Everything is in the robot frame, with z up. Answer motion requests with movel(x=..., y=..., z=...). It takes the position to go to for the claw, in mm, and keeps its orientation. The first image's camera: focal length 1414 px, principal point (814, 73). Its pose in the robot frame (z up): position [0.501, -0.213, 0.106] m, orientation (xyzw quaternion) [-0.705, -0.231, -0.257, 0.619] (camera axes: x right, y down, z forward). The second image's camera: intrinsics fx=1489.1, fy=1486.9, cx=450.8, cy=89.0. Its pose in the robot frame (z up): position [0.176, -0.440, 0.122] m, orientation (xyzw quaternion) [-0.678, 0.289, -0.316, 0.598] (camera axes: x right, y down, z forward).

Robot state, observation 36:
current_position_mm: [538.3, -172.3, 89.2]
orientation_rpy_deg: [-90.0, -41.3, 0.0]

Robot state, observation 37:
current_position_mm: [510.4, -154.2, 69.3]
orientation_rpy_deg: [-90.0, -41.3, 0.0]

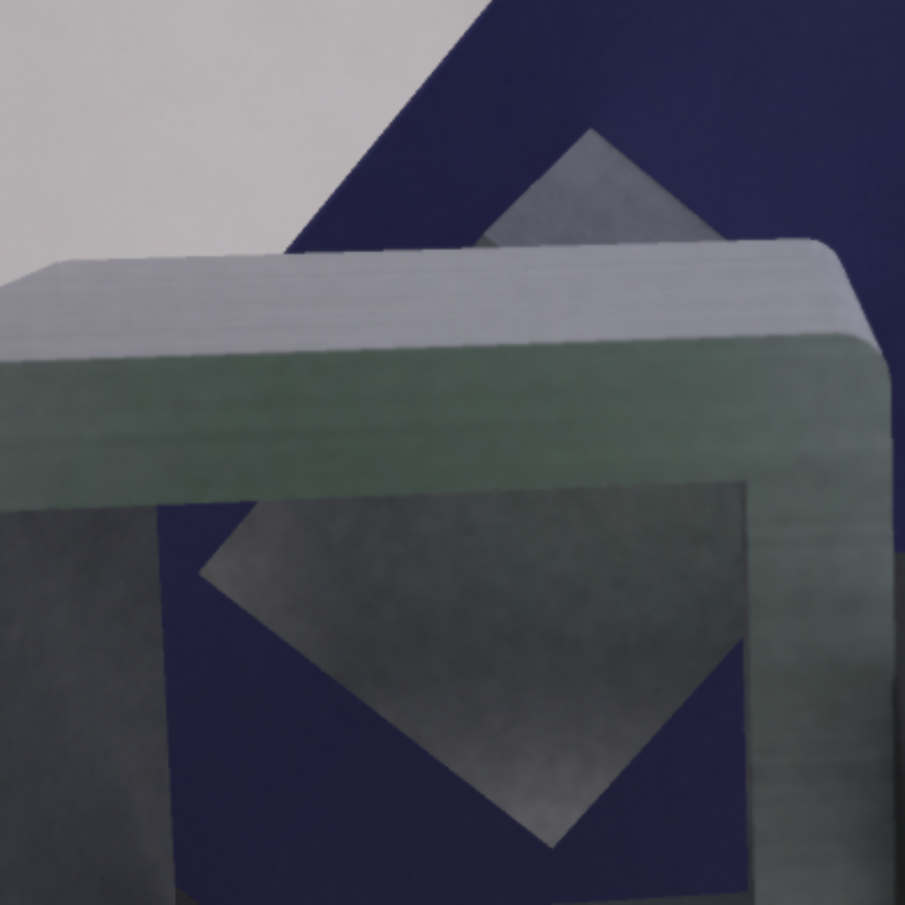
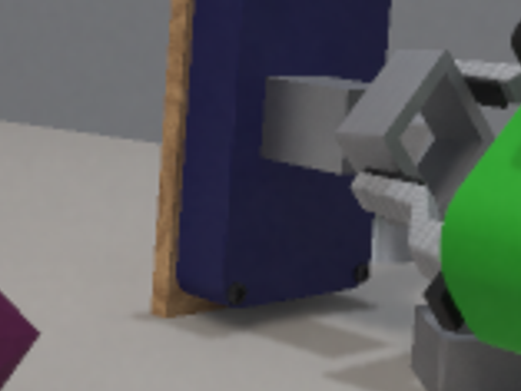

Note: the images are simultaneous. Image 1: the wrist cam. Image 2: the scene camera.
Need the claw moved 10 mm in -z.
movel(x=510.4, y=-154.2, z=59.3)
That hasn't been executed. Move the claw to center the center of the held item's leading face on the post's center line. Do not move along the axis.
movel(x=511.2, y=-154.2, z=70.1)
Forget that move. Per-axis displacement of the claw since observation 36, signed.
[-27.9, 18.1, -19.9]
